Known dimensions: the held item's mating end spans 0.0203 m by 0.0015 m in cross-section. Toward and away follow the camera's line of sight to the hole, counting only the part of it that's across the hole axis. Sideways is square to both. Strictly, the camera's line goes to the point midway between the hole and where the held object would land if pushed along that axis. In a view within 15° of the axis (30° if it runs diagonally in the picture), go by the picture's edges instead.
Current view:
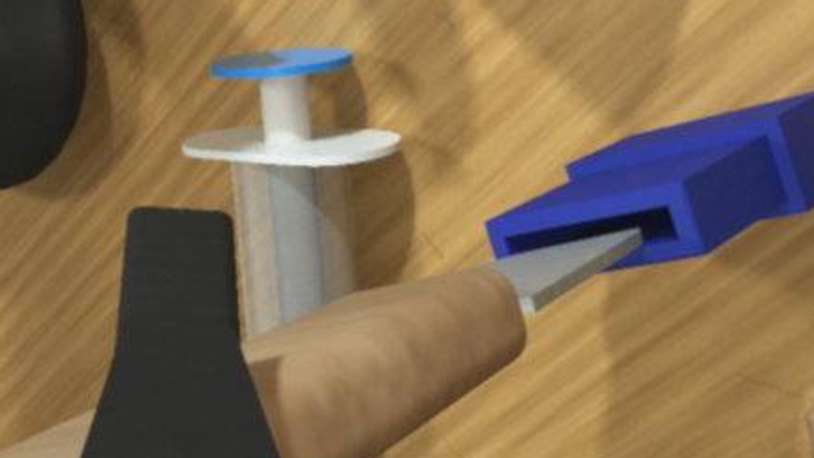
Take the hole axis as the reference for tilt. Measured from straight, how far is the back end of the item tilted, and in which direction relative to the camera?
11°, toward the camera
